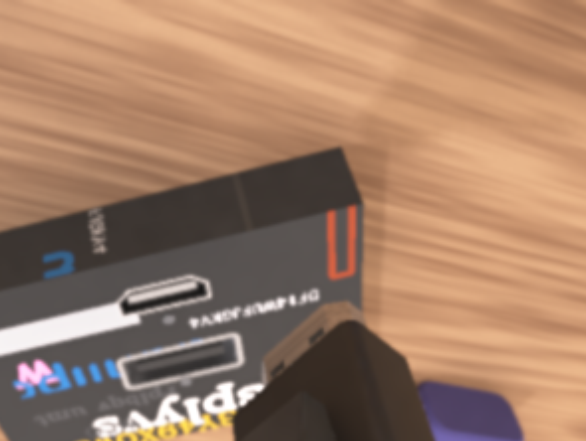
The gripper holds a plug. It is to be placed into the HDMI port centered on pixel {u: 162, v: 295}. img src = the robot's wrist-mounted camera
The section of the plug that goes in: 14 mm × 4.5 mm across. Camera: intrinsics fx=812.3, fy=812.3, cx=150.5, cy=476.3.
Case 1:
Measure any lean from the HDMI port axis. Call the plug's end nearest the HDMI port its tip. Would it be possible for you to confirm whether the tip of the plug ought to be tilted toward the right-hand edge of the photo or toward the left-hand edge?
It ought to be tilted toward the left-hand edge.

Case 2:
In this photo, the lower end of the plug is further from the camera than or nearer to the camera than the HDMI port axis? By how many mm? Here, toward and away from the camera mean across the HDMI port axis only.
nearer, 17.5 mm

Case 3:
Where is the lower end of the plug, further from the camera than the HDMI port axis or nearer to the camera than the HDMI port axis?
nearer

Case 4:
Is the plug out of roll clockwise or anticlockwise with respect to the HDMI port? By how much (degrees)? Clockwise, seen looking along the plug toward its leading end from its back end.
anticlockwise, 38.9 degrees

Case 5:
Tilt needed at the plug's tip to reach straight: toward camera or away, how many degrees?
Toward, 11.1°
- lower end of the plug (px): [305, 340]
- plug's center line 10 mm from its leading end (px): [317, 395]
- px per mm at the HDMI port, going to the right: 6.2

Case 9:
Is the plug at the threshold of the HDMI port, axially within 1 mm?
no
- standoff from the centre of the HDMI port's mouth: 30.8 mm
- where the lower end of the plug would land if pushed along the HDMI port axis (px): [257, 178]
